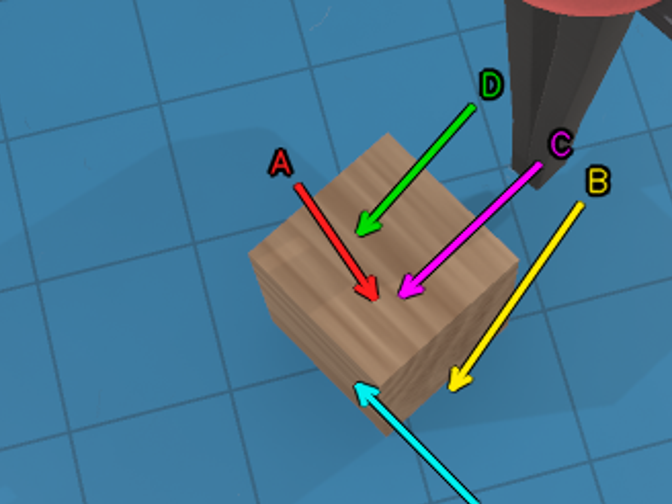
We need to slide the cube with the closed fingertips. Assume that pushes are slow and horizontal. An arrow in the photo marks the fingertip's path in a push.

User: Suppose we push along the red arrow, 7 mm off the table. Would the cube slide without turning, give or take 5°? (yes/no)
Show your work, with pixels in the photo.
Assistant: The push goes from [298, 186] to [373, 296].
In the photo, it goes mostly down.
The center of mass is at [387, 292]. Projected to the push's height, it's at [389, 315].
The push's line passes through the center of mass.
Pushing down, through the center of mass, slides it with almost no turn.
Answer: yes
